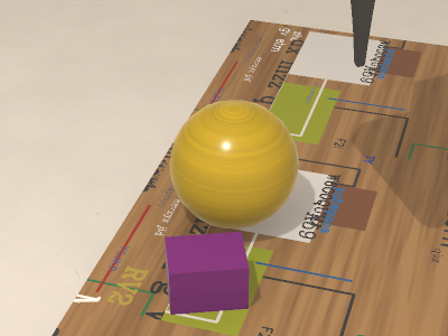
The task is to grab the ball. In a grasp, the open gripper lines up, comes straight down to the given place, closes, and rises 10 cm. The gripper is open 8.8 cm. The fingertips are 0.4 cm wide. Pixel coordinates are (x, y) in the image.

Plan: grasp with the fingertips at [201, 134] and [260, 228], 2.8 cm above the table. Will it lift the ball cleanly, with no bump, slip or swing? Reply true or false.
true
